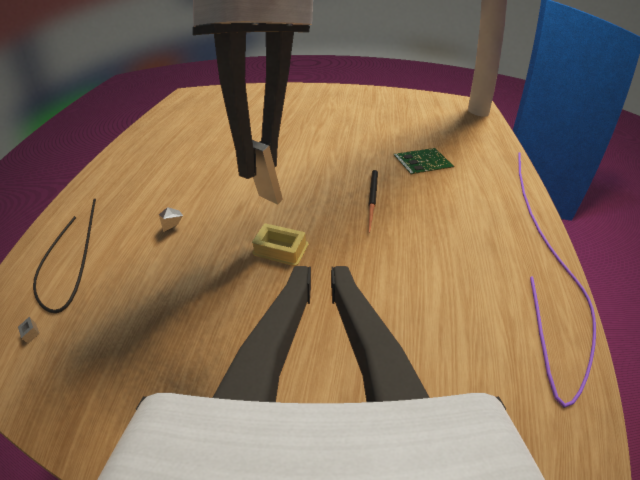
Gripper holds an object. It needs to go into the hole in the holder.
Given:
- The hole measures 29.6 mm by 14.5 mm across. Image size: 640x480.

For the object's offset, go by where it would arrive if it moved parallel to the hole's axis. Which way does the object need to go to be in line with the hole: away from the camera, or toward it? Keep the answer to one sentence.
It needs to go toward the camera.
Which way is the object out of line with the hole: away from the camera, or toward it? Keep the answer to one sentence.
It is out of line away from the camera.
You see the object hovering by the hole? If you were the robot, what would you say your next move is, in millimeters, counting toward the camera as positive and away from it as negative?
+16.2 mm
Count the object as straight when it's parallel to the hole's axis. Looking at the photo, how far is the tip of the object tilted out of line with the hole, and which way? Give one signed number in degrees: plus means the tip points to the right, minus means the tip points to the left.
5.4°
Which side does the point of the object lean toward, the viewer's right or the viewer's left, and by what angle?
The viewer's right, 5.4°
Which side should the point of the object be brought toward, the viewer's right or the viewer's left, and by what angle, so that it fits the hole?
The viewer's left, 5.4°
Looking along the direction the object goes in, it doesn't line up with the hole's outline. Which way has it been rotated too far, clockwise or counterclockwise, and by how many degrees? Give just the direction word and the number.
clockwise 15.9
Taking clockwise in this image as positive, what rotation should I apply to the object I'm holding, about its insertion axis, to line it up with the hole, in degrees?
-15.9°
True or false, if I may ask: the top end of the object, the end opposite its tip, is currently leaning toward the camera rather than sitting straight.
True
